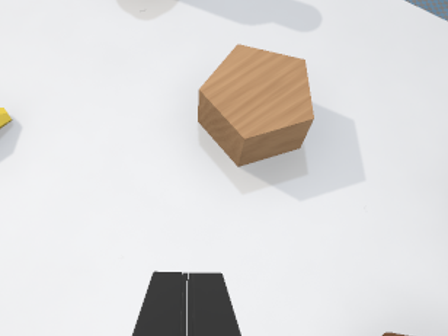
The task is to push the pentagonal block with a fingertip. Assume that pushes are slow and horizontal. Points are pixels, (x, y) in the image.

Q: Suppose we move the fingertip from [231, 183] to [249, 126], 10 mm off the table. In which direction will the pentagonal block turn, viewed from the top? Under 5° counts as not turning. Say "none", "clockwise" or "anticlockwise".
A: none
